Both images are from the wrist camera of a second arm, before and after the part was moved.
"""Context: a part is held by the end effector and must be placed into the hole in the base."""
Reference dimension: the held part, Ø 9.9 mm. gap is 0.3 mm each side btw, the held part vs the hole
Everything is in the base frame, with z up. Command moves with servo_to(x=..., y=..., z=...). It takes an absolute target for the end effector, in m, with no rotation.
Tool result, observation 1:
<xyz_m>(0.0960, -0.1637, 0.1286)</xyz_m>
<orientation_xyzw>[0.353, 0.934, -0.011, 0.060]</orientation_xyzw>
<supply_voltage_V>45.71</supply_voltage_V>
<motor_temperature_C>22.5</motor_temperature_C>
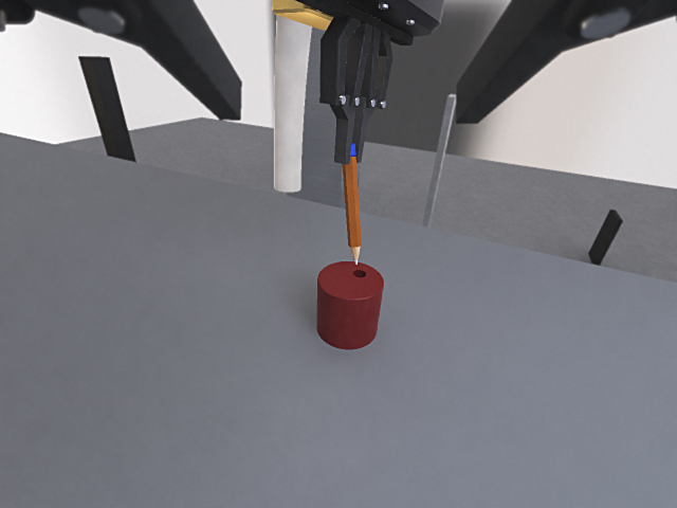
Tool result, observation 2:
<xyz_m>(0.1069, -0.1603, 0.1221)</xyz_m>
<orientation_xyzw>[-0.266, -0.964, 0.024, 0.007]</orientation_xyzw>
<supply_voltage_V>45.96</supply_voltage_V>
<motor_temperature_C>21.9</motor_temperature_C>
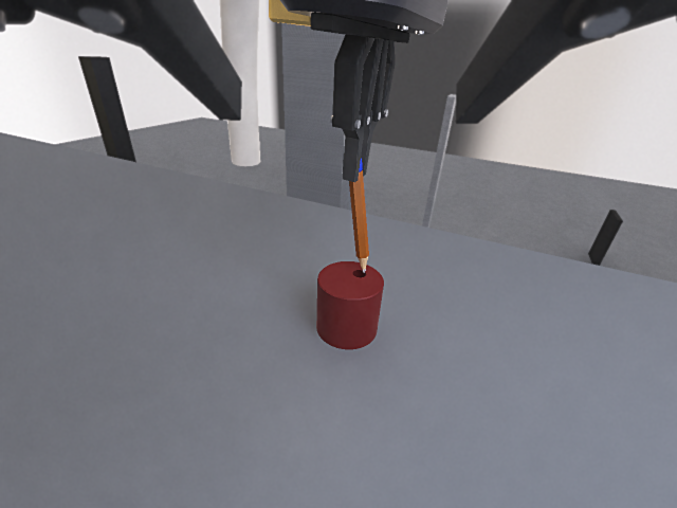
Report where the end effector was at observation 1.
(0.0960, -0.1637, 0.1286)
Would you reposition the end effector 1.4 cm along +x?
servo_to(x=0.1209, y=-0.1603, z=0.1221)
